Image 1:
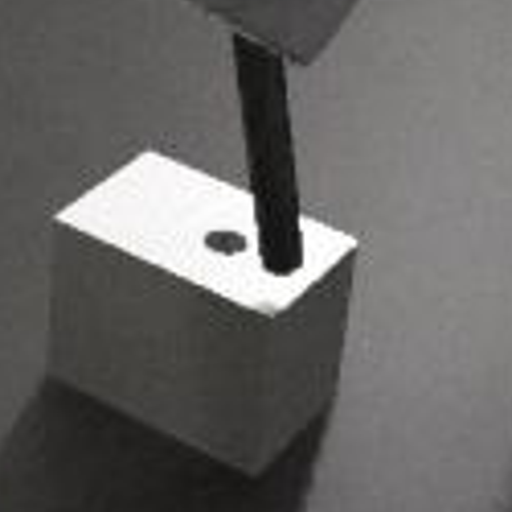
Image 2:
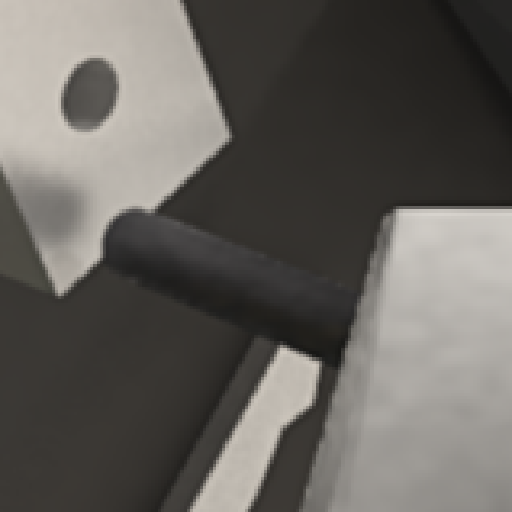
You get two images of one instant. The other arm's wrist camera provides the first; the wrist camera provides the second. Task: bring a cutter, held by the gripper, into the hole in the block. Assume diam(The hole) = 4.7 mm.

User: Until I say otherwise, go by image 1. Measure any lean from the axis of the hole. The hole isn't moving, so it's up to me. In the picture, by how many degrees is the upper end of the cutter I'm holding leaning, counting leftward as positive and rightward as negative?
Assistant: 11°
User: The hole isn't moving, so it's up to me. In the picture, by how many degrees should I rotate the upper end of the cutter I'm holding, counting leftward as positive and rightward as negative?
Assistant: -11°
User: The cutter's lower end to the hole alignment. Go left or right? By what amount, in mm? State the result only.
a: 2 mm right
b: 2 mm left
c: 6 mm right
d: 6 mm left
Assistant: d
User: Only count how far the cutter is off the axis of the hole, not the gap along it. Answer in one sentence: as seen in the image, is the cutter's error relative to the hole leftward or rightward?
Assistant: Its error is rightward.
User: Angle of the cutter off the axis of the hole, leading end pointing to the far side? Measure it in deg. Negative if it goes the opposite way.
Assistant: 2
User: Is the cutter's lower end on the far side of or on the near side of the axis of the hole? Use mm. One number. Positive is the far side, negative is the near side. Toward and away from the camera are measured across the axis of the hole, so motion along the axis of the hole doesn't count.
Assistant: -7
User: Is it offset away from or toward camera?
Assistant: Toward
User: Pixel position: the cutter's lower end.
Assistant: (282, 265)
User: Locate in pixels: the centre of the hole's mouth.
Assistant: (225, 241)
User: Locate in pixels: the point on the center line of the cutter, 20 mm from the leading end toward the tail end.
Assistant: (262, 87)
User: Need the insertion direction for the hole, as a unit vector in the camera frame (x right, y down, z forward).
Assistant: [-0.09, 0.90, 0.44]
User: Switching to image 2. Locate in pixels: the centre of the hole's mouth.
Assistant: (90, 95)
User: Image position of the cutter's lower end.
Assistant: (127, 241)
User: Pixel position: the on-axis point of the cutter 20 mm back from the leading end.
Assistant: (325, 321)
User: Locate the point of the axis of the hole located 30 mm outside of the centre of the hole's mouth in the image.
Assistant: (471, 220)
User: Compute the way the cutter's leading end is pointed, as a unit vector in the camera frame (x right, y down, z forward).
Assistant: [-0.66, -0.17, 0.73]
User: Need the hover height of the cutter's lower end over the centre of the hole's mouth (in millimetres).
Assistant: 3 mm
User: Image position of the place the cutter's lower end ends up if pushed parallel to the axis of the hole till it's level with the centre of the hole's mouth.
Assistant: (98, 230)
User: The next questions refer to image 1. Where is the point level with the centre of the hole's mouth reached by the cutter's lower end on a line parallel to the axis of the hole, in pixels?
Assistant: (280, 288)
